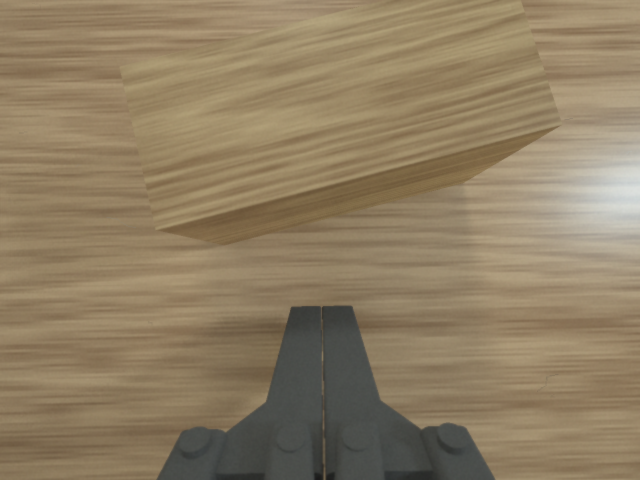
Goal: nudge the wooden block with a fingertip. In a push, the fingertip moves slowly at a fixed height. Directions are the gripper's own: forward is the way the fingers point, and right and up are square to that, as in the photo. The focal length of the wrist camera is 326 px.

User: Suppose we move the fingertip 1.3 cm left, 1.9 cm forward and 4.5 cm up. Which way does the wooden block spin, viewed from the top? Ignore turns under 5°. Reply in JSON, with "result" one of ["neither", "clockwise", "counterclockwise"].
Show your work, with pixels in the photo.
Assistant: The push goes from [322, 334] to [277, 177].
In the photo, it goes mostly up.
The center of mass is at [334, 139]. Projected to the push's height, it's at [332, 151].
The push's line passes left of the center of mass.
Pushing up, left of the center of mass, turns it clockwise.
Answer: {"result": "clockwise"}

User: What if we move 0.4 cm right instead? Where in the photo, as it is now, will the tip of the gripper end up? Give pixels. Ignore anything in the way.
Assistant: [334, 334]
